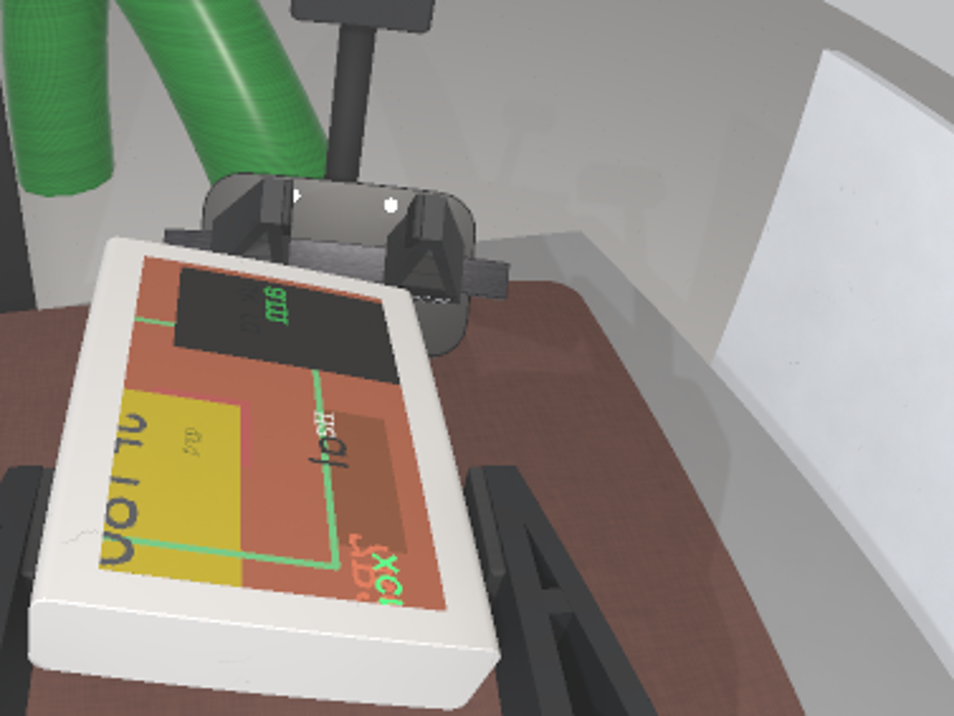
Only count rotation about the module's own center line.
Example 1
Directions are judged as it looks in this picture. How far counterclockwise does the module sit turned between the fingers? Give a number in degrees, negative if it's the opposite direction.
-13
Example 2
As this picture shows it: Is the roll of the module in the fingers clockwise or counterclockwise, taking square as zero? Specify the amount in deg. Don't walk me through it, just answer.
Clockwise, 13°
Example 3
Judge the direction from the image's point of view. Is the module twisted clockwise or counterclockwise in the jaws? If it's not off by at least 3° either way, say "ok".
Clockwise
